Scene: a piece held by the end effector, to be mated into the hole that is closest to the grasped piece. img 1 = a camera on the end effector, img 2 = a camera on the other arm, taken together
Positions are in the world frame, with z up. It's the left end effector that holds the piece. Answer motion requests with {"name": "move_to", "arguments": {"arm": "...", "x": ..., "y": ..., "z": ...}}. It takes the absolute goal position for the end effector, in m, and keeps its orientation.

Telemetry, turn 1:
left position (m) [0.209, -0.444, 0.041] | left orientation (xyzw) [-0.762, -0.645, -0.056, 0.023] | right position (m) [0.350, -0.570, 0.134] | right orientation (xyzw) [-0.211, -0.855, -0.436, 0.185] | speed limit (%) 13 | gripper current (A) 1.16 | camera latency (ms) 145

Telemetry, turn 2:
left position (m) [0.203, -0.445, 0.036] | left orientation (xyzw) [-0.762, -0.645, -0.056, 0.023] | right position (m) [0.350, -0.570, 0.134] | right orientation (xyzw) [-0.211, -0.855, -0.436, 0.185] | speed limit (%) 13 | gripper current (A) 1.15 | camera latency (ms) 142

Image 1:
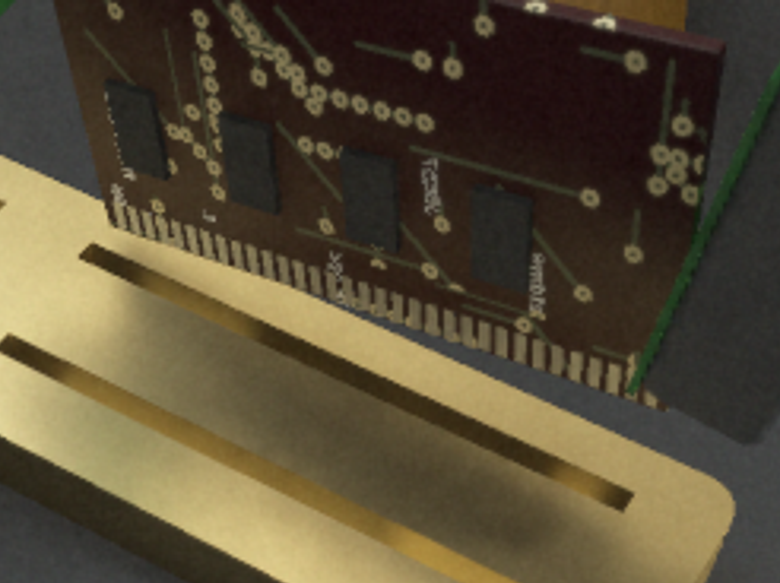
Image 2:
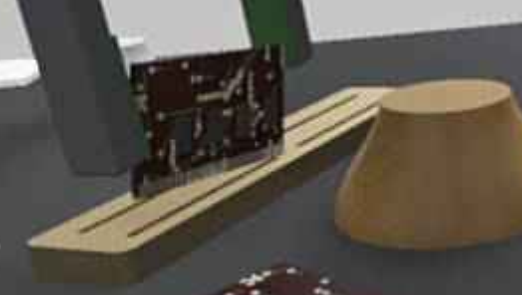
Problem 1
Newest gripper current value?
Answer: 1.15 A
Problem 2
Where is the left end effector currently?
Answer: [0.203, -0.445, 0.036]
